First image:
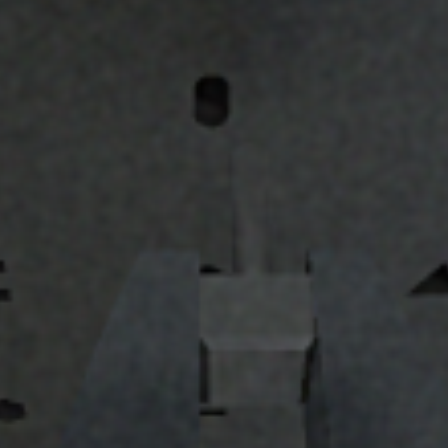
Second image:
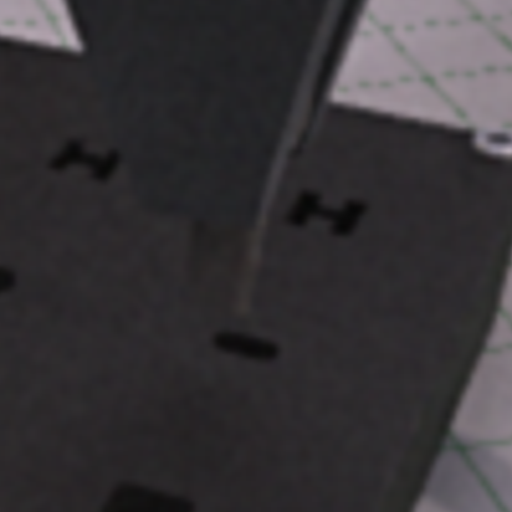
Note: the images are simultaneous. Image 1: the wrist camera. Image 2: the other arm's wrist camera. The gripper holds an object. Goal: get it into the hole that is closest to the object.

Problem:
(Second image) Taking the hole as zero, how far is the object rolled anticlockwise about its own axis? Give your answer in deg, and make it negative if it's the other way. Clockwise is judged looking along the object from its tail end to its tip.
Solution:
1
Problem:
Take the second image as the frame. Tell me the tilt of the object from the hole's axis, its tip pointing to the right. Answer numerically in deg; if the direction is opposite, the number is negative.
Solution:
-1
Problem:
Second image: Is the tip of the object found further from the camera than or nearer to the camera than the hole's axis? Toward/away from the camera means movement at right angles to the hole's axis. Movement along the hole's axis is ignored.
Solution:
Nearer
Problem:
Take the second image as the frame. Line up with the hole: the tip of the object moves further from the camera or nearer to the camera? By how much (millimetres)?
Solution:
3.3 mm further
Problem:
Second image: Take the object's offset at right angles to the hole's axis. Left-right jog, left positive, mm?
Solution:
-4.2 mm
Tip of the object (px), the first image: (248, 168)
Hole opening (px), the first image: (211, 101)
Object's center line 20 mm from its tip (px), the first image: (252, 299)
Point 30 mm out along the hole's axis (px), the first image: (213, 297)
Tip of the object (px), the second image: (215, 302)
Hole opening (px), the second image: (245, 345)
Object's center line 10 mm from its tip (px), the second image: (227, 227)
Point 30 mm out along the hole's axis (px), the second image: (279, 119)
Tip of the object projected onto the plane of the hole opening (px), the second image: (208, 358)
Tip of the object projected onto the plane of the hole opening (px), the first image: (246, 122)
